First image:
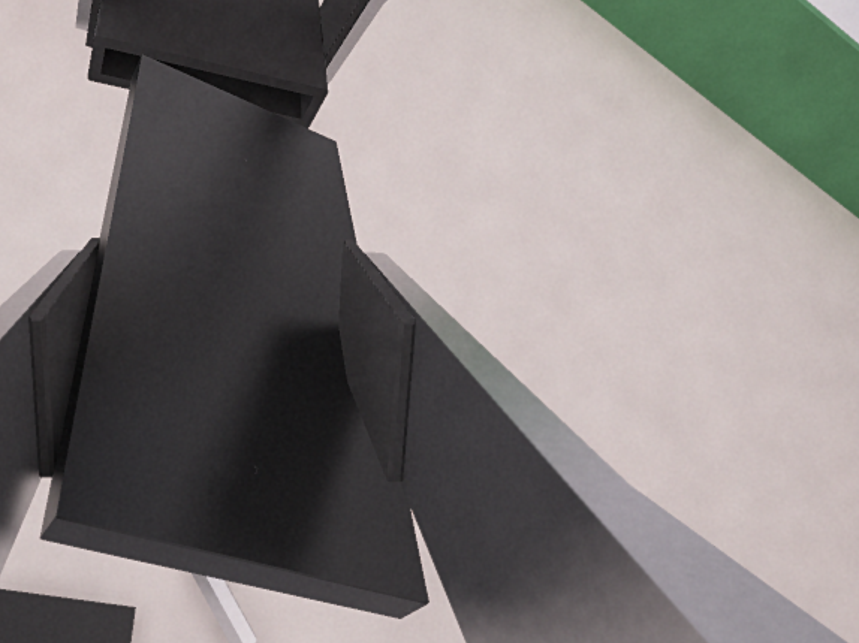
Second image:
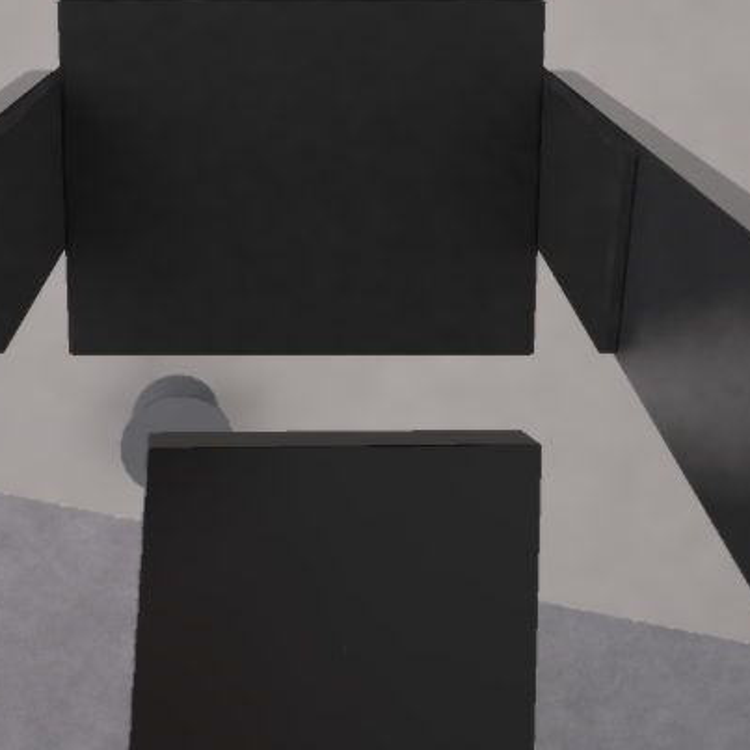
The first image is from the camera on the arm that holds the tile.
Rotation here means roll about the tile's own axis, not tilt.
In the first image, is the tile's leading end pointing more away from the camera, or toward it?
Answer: away

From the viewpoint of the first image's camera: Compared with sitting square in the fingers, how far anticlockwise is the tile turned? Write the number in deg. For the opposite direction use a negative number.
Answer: -26

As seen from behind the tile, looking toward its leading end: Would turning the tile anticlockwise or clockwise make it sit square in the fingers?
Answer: anticlockwise
